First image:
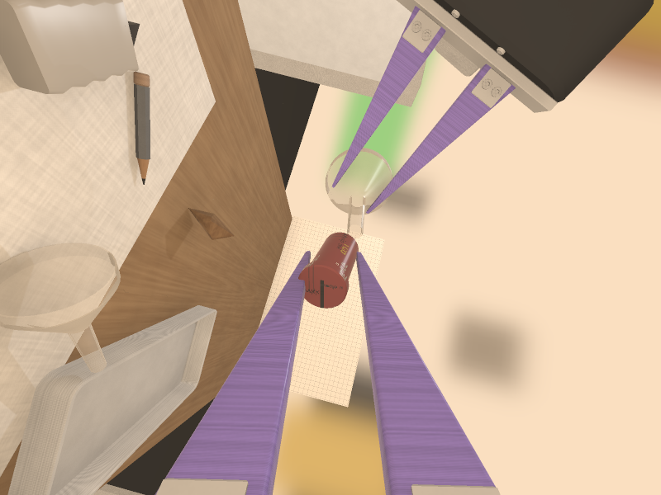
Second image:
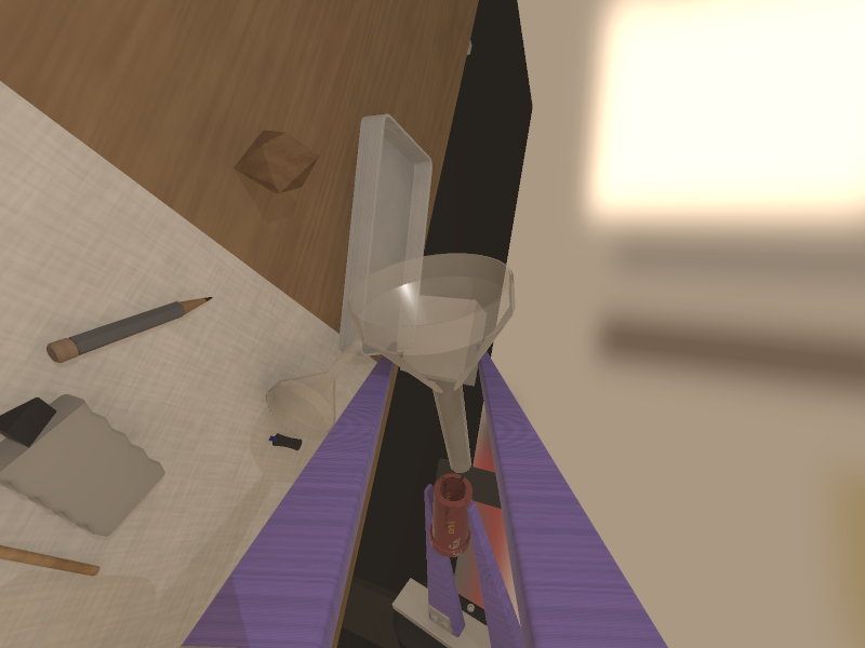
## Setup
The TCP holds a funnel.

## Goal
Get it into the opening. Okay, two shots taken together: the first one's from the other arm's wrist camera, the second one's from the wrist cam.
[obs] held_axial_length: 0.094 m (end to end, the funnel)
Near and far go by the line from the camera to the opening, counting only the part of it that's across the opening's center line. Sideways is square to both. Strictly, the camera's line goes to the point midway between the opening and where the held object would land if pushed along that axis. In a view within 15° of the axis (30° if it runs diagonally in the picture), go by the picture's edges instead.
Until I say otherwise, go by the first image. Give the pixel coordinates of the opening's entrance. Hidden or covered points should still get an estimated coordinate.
(341, 248)
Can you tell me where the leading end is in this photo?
(355, 231)
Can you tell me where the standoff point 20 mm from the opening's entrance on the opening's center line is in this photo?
(348, 234)
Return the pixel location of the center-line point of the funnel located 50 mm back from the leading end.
(357, 200)
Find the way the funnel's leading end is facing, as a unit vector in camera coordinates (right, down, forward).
[-0.11, 0.52, -0.85]
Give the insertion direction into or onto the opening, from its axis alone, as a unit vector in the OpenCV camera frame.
[-0.24, 0.42, -0.88]
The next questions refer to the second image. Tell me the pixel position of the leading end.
(460, 464)
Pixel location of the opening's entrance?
(453, 489)
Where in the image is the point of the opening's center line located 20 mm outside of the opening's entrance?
(454, 461)
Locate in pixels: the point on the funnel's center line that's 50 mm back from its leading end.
(446, 381)
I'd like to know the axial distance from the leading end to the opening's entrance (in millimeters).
22.1 mm
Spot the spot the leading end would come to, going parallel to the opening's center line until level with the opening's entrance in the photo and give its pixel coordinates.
(458, 494)
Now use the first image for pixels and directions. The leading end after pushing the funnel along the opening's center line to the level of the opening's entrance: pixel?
(348, 246)
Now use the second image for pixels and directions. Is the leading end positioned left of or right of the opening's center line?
Right
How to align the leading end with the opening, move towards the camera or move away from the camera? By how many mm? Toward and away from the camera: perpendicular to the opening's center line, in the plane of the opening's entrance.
Away, 3.0 mm
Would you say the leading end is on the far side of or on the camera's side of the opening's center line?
Camera's side
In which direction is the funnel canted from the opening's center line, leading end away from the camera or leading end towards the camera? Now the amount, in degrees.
Away, 1°
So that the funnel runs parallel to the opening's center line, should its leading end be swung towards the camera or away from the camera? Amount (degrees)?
Towards, 1°
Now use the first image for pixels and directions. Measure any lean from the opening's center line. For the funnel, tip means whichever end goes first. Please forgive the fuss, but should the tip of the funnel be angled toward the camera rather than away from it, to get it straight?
Yes
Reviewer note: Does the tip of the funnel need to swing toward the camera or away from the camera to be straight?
The tip needs to swing 3° toward the camera.
